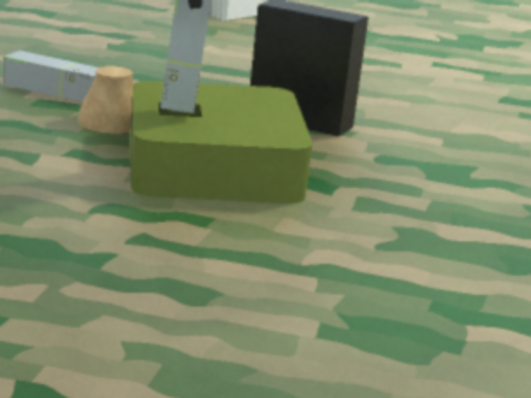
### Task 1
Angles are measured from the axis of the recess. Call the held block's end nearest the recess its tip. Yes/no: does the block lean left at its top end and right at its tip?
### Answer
no

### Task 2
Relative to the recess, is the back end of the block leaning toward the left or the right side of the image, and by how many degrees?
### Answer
Toward the right side, 4 degrees

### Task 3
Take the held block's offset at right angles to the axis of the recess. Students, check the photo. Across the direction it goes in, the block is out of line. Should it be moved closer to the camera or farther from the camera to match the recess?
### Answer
Farther

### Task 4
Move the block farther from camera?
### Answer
Yes
